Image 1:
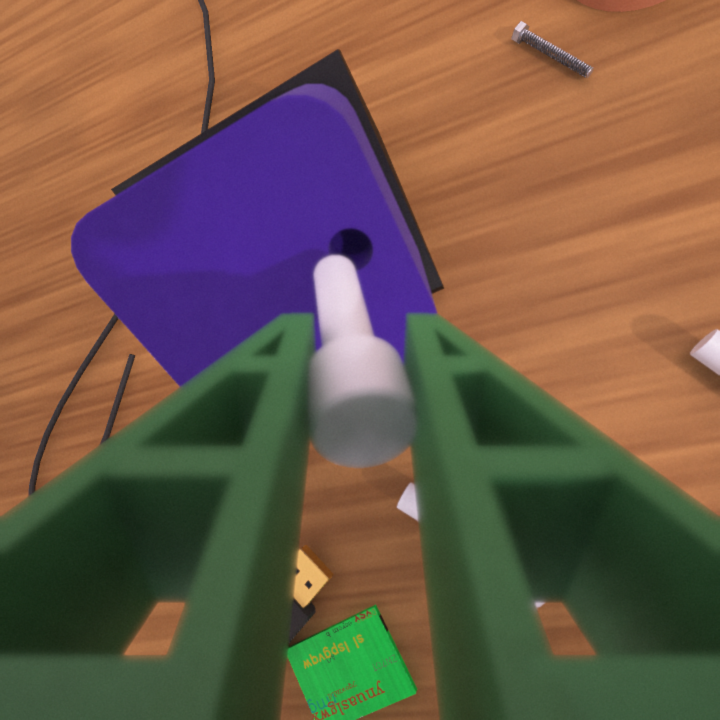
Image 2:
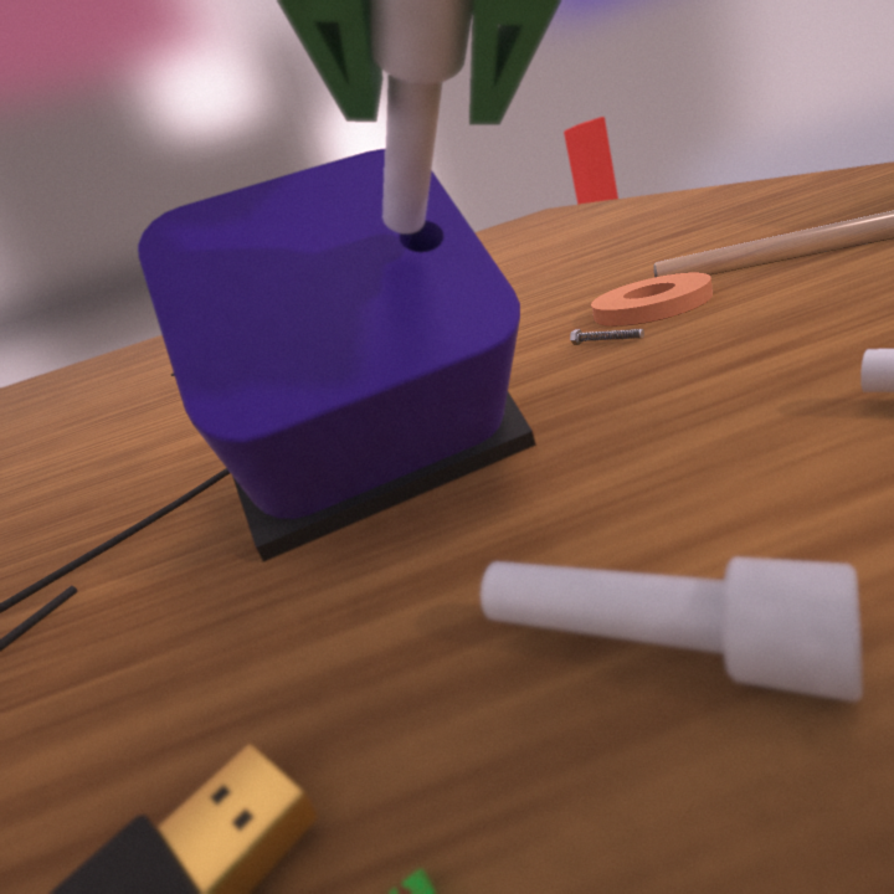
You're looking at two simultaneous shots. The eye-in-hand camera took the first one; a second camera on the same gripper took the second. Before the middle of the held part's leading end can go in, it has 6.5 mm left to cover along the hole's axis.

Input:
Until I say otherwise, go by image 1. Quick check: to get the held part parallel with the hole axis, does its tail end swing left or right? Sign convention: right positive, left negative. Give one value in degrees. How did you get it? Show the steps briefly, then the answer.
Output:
Tip at x=334, y=274
30 mm back along its center line: x=354, y=374
If it were straight, that would be at x=324, y=363
The difference has a component of 30.7 px right
At about 7.42 px/mm, that's 30.7 / 7.42 = 4.1 mm
Its tail end leans asin(4.1 / 30) = 8° that way, so its tip points left
Answer: -8

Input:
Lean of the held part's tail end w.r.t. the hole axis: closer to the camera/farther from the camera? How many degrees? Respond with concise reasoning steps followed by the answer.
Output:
Tip at x=334, y=274
30 mm back along its center line: x=354, y=374
If it were straight, that would be at x=324, y=363
The difference has a component of 10.0 px farther from the camera
At about 6.13 px/mm, that's 10.0 / 6.13 = 1.6 mm
Its tail end leans asin(1.6 / 30) = 3° that way, so its tip points closer to the camera
Answer: Farther, 3°

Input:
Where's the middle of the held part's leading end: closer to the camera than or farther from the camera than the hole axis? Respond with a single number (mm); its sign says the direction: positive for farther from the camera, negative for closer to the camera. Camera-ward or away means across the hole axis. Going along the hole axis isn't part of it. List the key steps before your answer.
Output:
Image 1: tip at x=334, y=274, hole at x=350, y=250
Image 2: tip at x=403, y=217, hole at x=421, y=236
Let g be the gap along the axis, d the offset away from image 1's camera, and s the offset to the right in image 1
s ≈ -2.6 mm
In image 1 it looks 4.6 mm out along the axis: 0.34 g + 0.94 d + 0.04 s = 4.6
In image 2 it looks 3.4 mm out along the axis: 0.74 g - 0.66 d - 0.12 s = 3.4
Solving: g = 6.5 mm, d = 2.6 mm
Answer: 2.6
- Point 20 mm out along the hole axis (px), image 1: x=348, y=294
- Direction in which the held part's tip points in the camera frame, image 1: [-0.13, -0.60, 0.79]
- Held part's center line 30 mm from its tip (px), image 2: x=417, y=52
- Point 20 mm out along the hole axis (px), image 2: x=416, y=141
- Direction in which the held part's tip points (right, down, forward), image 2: [-0.13, 0.39, 0.91]
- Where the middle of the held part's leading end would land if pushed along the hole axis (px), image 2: x=406, y=244
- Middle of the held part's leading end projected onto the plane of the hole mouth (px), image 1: x=336, y=261

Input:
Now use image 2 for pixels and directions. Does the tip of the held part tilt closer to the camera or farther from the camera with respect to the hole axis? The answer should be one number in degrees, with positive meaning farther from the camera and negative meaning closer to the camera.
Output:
5
